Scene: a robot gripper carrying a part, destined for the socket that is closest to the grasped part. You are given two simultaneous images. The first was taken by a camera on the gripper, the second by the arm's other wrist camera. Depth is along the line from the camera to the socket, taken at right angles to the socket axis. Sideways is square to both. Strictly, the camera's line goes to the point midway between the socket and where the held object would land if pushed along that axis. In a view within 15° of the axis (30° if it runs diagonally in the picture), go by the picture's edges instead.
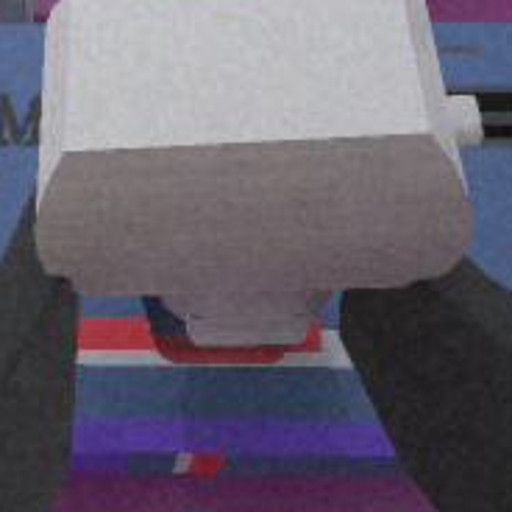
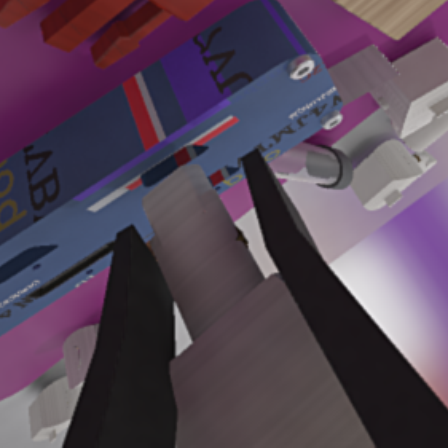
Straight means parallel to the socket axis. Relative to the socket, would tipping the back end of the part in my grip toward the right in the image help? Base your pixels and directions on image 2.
No
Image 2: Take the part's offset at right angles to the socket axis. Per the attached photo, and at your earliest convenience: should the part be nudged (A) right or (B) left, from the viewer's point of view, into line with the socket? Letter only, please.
A
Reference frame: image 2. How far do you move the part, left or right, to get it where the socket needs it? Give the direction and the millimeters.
2.7 mm right
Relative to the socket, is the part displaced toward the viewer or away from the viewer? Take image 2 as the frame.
Away from the viewer
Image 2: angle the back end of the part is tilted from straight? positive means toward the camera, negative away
-2°
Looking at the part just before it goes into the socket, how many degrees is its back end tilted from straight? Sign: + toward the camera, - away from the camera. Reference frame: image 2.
-2°
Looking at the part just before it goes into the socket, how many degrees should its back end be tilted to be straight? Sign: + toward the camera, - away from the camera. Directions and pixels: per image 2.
+2°
